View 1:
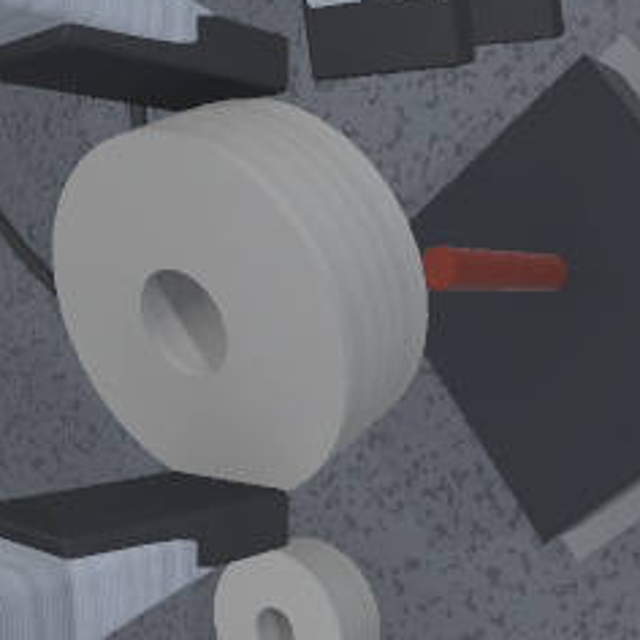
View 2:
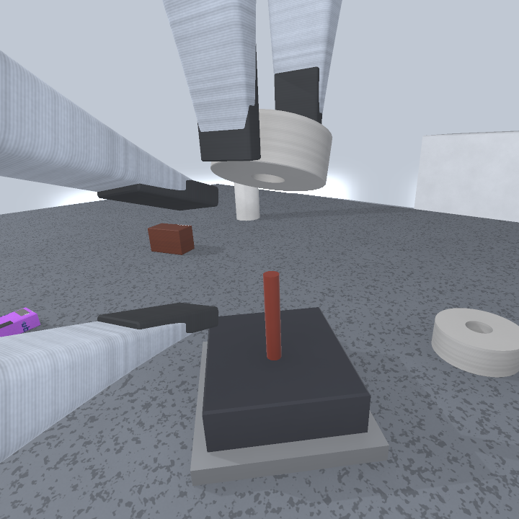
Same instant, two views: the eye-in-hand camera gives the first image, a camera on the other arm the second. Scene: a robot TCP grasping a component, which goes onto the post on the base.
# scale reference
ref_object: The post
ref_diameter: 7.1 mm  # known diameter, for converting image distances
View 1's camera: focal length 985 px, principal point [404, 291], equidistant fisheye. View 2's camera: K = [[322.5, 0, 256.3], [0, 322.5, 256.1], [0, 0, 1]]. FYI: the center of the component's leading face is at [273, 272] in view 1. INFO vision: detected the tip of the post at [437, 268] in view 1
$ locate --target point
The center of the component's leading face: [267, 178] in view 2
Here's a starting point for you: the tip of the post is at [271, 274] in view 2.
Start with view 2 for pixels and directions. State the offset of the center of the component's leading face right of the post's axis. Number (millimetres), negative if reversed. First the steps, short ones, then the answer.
Leading end at [267, 178], post at [271, 274]
Gap along the axis ≈ 40.1 mm
Pushed straight on, it lands at [271, 272]
Its miss has a component of 0.2 px right
Scale that way ≈ 2.32 px/mm
Offset = 0.2 / 2.32 = 0.1 mm
So: 0.1

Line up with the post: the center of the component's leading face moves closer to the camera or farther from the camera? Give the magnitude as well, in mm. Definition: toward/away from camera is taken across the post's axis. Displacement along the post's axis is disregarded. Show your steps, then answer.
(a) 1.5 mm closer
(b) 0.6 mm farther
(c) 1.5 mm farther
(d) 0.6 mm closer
View 2: leading end at [267, 178], post at [271, 274]
View 1: leading end at [273, 272], post at [437, 268]
Let g be the gap along the axis, d the offset away from view 2's camera, and s the offset to the right in view 2
s ≈ 0.1 mm
In view 2 it looks 37.4 mm out along the axis: 0.92 g + 0.39 d = 37.4
In view 1 it looks 1.3 mm across the axis (down is positive): 0.84 d + 0.54 s = 1.3
Solving: g = 40.0 mm, d = 1.5 mm
So: a

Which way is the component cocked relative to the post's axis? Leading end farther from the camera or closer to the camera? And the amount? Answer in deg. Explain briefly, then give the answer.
If it were straight, the component would be seen about 84° from end-on
It's seen about 102° from end-on
Its tail end leans 102 - 84 = 18° farther from the camera, so its leading end points closer to the camera
So: Closer, 18°

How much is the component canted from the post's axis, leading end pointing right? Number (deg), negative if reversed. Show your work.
Leading end at [267, 178]
10 mm back along its center line: [271, 153]
If it were straight, that would be at [266, 151]
The difference has a component of 4.5 px right
At about 2.59 px/mm, that's 4.5 / 2.59 = 1.7 mm
Its tail end leans asin(1.7 / 10) = 10° that way, so its leading end points left
So: -10
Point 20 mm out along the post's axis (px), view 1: [362, 265]
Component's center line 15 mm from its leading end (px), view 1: [194, 317]
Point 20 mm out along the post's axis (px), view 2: [269, 229]
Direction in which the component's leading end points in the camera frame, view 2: [-0.14, 0.99, 0.02]
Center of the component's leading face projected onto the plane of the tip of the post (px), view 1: [440, 276]
